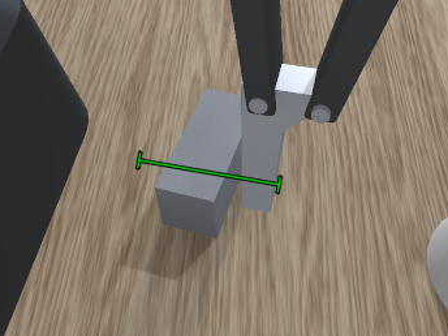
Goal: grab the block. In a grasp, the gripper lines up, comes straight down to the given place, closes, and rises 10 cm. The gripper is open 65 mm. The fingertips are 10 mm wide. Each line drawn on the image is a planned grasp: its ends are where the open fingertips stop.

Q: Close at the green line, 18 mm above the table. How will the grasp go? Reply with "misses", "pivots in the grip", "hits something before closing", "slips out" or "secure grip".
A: secure grip
